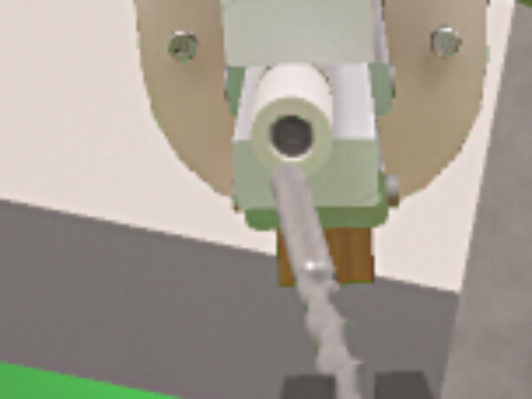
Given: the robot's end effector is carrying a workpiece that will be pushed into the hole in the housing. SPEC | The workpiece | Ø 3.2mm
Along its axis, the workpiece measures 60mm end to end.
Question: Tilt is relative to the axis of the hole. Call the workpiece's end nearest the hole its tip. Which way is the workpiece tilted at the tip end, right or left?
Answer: Left

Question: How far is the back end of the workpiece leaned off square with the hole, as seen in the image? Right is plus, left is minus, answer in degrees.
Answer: 6°

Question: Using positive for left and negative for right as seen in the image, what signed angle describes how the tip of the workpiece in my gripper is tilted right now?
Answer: 6°

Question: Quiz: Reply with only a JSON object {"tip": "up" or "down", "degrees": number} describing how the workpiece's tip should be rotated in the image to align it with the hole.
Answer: {"tip": "down", "degrees": 2}

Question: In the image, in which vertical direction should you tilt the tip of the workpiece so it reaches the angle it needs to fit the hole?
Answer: Down

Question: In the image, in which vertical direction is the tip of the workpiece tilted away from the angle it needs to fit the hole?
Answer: Up

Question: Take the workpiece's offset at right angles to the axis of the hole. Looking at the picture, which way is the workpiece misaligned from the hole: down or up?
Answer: Down

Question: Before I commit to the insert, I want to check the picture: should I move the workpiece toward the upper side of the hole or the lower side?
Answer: Move it toward the upper side in the picture.
